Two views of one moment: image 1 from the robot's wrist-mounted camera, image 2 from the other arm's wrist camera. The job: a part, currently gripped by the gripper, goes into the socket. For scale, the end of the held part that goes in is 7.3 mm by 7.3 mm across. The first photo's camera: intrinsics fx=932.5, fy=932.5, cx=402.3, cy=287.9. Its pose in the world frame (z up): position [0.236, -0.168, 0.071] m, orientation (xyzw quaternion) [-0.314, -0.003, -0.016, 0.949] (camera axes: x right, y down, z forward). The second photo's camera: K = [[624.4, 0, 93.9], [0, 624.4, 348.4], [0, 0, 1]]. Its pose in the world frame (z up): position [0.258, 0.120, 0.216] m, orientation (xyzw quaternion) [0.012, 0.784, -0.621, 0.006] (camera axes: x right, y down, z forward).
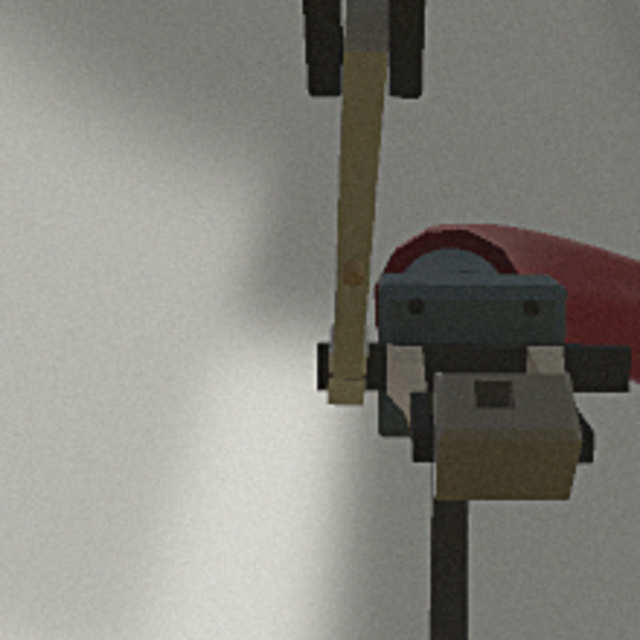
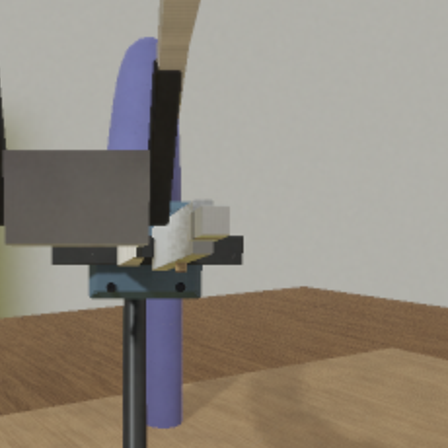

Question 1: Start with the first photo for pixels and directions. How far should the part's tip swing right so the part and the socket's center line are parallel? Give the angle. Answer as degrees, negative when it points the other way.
+3.8
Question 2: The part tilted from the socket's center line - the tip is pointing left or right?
left
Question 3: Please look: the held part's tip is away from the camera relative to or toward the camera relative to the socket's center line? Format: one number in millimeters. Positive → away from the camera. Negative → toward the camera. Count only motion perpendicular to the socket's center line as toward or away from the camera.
-6.2
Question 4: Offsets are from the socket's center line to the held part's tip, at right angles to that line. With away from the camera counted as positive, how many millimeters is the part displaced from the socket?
-6.2 mm
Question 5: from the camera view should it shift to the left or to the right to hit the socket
to the right
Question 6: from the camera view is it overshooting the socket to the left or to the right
to the left
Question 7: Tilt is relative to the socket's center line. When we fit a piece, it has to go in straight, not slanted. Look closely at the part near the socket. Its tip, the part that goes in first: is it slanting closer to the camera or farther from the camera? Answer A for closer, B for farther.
B
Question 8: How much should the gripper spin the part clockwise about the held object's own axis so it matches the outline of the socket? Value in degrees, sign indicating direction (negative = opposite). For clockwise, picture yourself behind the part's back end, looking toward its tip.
0.0
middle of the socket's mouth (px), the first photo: (494, 394)
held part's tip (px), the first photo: (346, 392)
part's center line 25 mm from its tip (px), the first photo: (350, 308)
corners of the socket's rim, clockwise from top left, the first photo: (473, 380), (511, 380), (515, 409), (476, 409)
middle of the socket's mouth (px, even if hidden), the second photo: (90, 199)
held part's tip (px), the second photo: (216, 220)
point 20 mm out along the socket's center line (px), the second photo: (90, 206)
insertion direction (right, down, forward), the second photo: [0.00, 0.14, -0.99]
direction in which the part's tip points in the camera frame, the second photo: [0.06, 0.07, -1.00]
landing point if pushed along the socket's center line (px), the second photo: (220, 218)
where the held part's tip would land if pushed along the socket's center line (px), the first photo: (346, 409)
